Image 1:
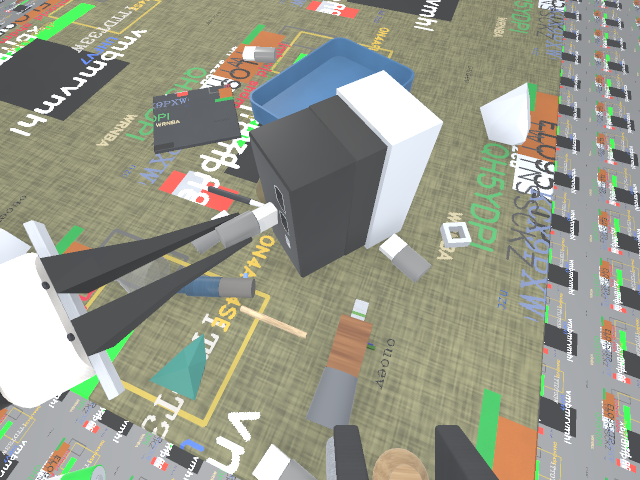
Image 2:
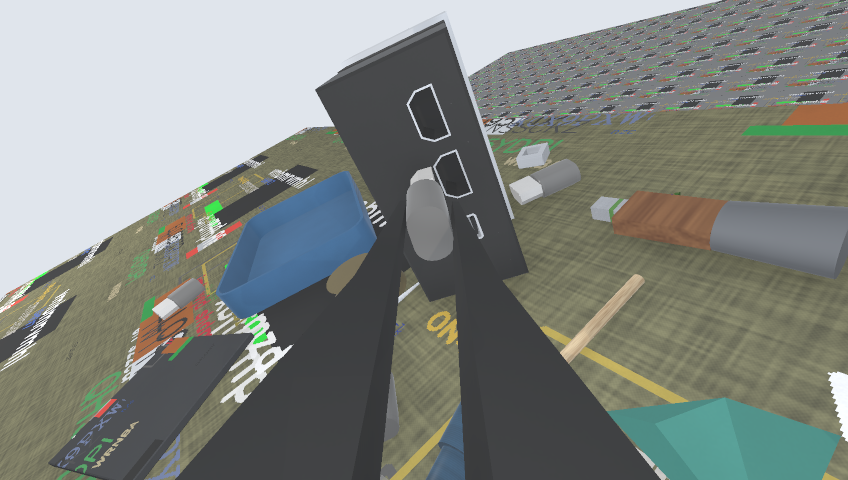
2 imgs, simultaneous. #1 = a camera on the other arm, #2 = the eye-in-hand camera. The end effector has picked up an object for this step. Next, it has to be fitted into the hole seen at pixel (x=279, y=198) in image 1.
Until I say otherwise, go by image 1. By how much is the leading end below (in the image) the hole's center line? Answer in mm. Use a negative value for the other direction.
6.5
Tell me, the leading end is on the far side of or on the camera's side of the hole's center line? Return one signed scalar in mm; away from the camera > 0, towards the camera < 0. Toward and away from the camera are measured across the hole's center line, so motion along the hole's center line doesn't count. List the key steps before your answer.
Image 1: leading end at (274, 211), hole at (279, 198)
Image 2: leading end at (426, 190), hole at (427, 116)
Let g be the gap along the axis, d the offset away from image 1's camera, and s the offset downward in image 1
s ≈ 6.5 mm
In image 1 it looks 8.0 mm out along the axis: 0.98 g + 0.2 d = 8.0
In image 2 it looks 31.8 mm out along the axis: 0.24 g + 0.96 d + 0.16 s = 31.8
Solving: g = 1.7 mm, d = 31.6 mm
=> 31.6
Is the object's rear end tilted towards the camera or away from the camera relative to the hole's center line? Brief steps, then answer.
If it were straight, the object would be seen about 80° from end-on
It's seen about 76° from end-on
Its rear end leans 80 - 76 = 4° towards the camera, so its leading end points away from the camera
=> towards
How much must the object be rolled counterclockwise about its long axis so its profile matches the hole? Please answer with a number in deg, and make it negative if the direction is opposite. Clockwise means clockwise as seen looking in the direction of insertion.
7
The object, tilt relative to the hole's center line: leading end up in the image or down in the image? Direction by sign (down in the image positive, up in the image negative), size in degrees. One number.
-2
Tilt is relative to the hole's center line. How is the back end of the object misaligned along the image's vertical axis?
Tilted down
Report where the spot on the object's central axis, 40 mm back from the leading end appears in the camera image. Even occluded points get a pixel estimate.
(225, 237)
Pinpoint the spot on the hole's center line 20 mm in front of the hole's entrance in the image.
(251, 211)
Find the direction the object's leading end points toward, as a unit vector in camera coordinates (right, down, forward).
[0.82, -0.48, 0.32]
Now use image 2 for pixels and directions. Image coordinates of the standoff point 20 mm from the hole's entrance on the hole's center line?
(426, 129)
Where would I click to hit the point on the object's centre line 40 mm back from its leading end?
(430, 230)
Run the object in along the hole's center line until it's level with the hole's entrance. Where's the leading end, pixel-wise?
(426, 188)
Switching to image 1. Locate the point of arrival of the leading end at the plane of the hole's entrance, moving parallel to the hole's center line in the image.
(276, 210)
